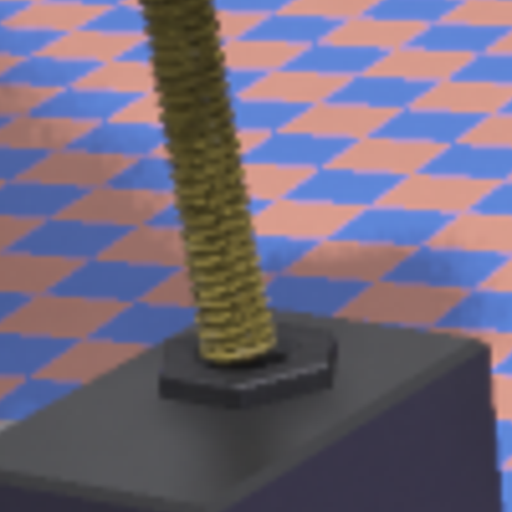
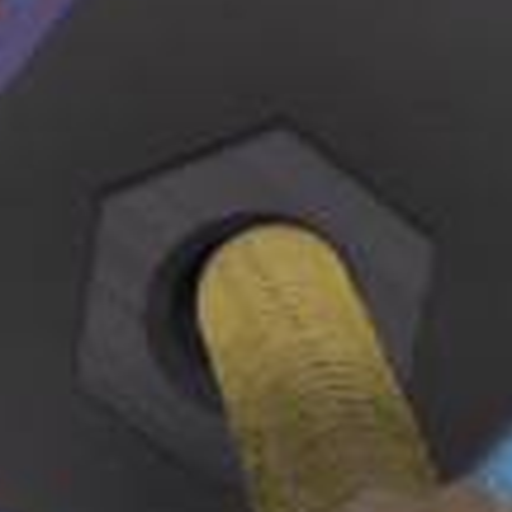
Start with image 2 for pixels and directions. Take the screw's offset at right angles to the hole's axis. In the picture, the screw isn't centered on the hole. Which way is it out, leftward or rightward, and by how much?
Rightward, 1.5 mm

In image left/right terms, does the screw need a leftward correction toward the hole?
Yes

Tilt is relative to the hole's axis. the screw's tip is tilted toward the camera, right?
yes

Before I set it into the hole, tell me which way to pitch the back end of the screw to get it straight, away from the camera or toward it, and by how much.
Toward the camera by 4°

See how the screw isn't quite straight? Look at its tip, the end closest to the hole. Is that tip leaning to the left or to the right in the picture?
Left

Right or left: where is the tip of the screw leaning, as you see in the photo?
left

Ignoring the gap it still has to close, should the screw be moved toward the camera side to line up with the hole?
No

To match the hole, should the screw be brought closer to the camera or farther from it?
Farther
